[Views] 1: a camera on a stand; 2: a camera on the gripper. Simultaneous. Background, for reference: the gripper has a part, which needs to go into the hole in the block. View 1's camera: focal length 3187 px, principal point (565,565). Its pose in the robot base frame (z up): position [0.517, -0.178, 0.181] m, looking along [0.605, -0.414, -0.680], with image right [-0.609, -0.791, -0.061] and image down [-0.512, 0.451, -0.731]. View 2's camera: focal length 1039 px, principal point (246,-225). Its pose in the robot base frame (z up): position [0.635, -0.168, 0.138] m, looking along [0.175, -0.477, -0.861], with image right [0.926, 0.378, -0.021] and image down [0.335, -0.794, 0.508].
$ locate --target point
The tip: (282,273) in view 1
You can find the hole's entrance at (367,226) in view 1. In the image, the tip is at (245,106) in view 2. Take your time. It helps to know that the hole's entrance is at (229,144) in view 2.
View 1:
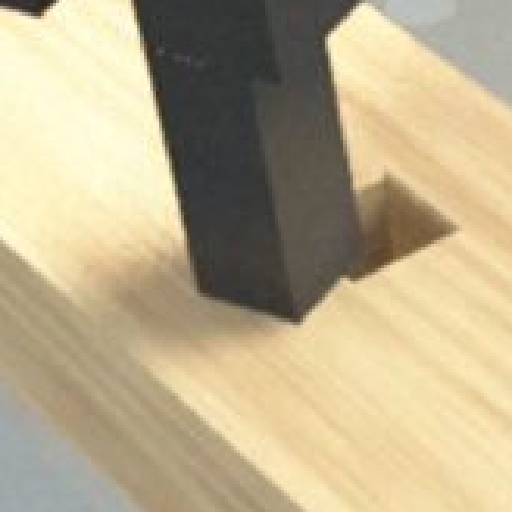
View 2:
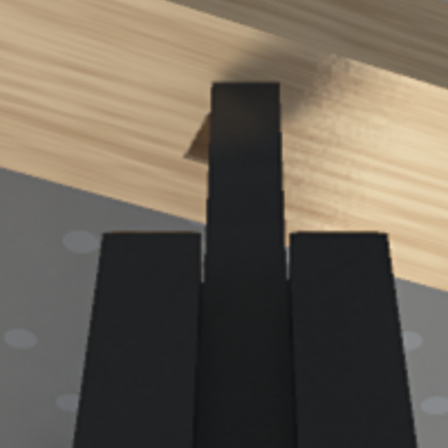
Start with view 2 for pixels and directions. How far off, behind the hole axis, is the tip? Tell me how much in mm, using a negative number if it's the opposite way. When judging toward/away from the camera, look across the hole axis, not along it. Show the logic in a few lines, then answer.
View 2: tip at (245,106), hole at (229,144)
View 1: tip at (282,273), hole at (367,226)
Let g be the gap along the axis, d the offset away from view 2's camera, and s the offset to the right in view 2
s ≈ 1.9 mm
In view 2 it looks -4.6 mm out along the axis: 0.77 g + 0.64 d - 0.01 s = -4.6
In view 1 it looks -6.3 mm across the axis (right is positive): 0.63 d - 0.78 s = -6.3
Solving: g = 0.4 mm, d = -7.6 mm
=> -7.6

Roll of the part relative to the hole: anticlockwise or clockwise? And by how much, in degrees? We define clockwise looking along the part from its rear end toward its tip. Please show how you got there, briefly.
Across its tip, its midline runs from (211,106) to (279,106)
Matched to the hole, that would run from (214,97) to (276,115)
So it's rolled about 22° anticlockwise
=> 22° anticlockwise

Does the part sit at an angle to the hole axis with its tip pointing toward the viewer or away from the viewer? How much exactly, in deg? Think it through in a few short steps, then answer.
Tip at (245,106)
30 mm back along its center line: (245,333)
If it were straight, that would be at (239,340)
The difference has a component of 6.6 px toward the viewer
At about 5.85 px/mm, that's 6.6 / 5.85 = 1.1 mm
Its rear end leans asin(1.1 / 30) = 2° that way, so its tip points away from the viewer
=> 2° away

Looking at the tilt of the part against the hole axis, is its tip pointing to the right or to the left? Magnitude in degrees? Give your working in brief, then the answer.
Tip at (245,106)
30 mm back along its center line: (245,333)
If it were straight, that would be at (239,340)
The difference has a component of 5.9 px to the right
At about 9.97 px/mm, that's 5.9 / 9.97 = 0.6 mm
Its rear end leans asin(0.6 / 30) = 1° that way, so its tip points to the left
=> 1° left

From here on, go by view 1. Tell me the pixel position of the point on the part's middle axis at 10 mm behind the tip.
(258,157)

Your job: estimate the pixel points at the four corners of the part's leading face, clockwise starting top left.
(265,223), (366,253), (299,325), (197,294)

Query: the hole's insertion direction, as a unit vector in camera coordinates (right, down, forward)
[0.06, 0.73, 0.68]

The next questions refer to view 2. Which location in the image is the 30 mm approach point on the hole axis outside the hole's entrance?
(219,378)

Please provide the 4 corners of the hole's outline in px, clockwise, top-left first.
(209,114), (273,133), (247,174), (185,156)

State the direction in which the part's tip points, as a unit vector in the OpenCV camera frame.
[0.00, -0.48, 0.88]

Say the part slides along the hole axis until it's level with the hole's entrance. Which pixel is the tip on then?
(245,104)

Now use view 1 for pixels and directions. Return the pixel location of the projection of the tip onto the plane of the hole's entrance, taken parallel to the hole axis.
(282,277)
